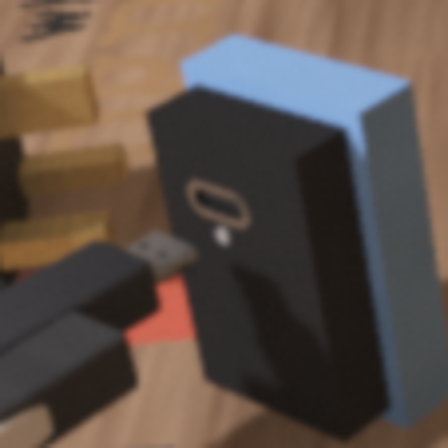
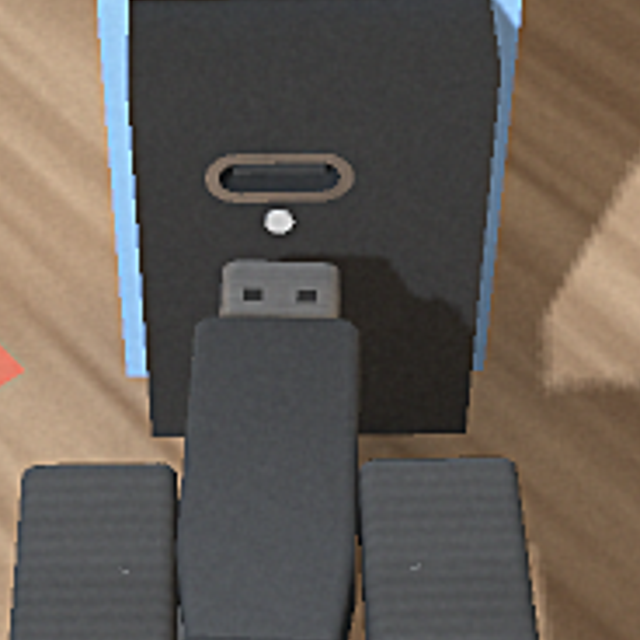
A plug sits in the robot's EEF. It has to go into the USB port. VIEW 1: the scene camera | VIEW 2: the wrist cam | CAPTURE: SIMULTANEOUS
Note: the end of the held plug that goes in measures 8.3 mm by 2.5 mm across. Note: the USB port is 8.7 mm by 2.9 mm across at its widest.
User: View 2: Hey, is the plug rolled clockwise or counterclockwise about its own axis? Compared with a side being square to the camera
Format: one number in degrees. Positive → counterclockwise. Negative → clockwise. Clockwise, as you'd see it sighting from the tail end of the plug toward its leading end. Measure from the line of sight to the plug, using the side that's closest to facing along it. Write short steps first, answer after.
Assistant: Across its leading end, its midline runs from (223, 269) to (340, 272)
Square to the camera, that would run from (223, 268) to (340, 274)
So it's rolled about 3° counterclockwise
Answer: +3
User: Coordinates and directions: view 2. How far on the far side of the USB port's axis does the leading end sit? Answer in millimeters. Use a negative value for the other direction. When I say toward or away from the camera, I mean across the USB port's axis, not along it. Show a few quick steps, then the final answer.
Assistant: View 2: leading end at (281, 271), USB port at (279, 177)
View 1: leading end at (177, 246), USB port at (218, 204)
Let g be the gap along the axis, d the offset away from view 2's camera, and s the offset to the right in view 2
s ≈ -0.1 mm
In view 2 it looks 6.6 mm out along the axis: 0.71 g + 0.71 d = 6.6
In view 1 it looks 1.8 mm across the axis (down is positive): 0.85 d + 0.53 s = 1.8
Solving: g = 7.1 mm, d = 2.2 mm
Answer: +2.2
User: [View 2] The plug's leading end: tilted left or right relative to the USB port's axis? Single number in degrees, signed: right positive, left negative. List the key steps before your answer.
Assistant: Leading end at (281, 271)
20 mm back along its center line: (270, 507)
If it were straight, that would be at (289, 505)
The difference has a component of 19.7 px left
At about 15.78 px/mm, that's 19.7 / 15.78 = 1.2 mm
Its tail end leans asin(1.2 / 20) = 3° that way, so its leading end points right
Answer: +3
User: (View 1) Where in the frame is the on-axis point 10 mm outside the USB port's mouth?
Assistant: (155, 241)
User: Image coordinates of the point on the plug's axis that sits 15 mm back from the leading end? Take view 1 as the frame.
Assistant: (74, 305)
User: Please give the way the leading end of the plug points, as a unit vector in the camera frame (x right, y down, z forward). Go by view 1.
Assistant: [0.68, -0.43, 0.59]
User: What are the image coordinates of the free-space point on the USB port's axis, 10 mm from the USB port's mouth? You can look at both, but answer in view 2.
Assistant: (282, 280)
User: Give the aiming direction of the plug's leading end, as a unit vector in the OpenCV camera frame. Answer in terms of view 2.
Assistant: [0.08, -0.71, 0.70]
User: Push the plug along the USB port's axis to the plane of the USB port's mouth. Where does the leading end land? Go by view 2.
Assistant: (279, 198)
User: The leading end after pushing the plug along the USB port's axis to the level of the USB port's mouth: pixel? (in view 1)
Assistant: (221, 219)
